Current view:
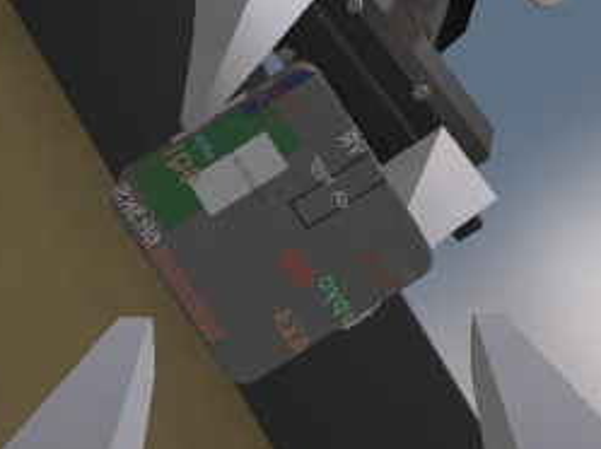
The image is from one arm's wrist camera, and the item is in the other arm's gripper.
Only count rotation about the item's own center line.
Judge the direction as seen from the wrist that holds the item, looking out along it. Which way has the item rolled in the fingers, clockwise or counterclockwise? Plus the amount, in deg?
5° counterclockwise
